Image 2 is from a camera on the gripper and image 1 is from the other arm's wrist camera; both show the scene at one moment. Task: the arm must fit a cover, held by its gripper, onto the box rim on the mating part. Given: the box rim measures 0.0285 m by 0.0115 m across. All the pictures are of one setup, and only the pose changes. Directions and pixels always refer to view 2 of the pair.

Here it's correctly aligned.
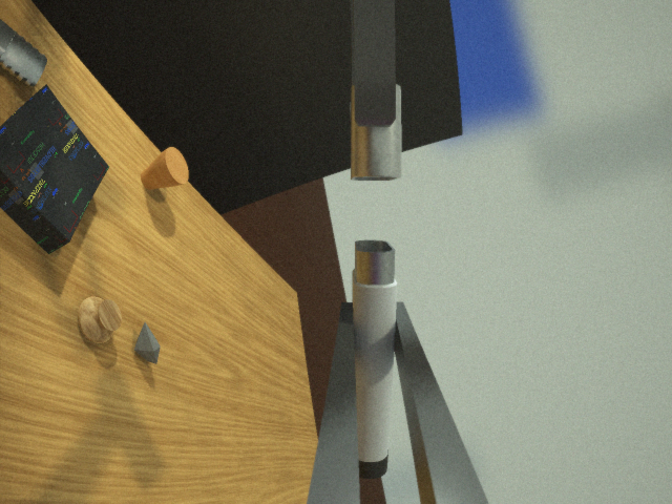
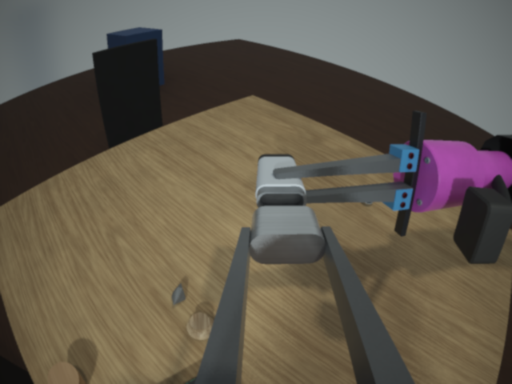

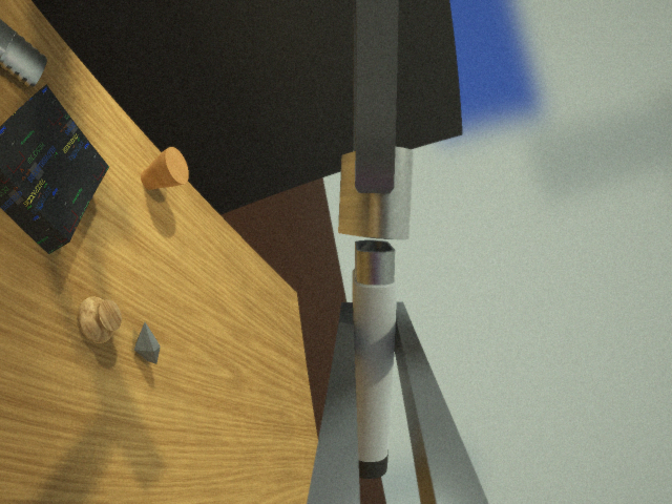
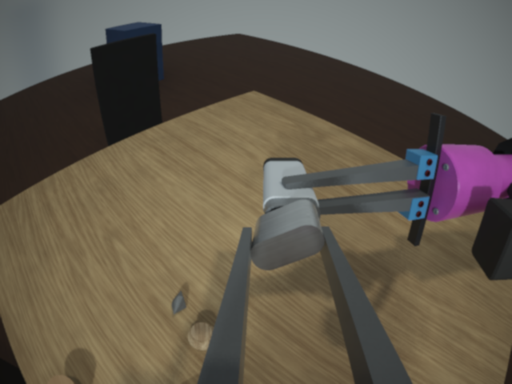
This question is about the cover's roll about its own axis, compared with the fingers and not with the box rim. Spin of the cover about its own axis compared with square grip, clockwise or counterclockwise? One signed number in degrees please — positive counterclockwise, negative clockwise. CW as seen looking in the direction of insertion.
25
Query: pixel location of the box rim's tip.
(292, 216)
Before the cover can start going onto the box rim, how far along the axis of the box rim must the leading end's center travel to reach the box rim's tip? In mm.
2.7 mm
